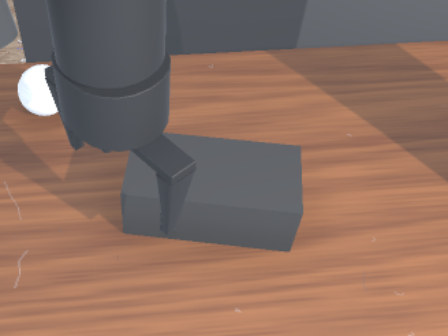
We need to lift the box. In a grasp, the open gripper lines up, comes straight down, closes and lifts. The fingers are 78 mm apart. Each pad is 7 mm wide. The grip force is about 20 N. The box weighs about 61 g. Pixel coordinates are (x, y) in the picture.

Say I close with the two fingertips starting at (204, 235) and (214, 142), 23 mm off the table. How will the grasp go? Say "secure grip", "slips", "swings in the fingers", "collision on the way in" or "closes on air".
secure grip
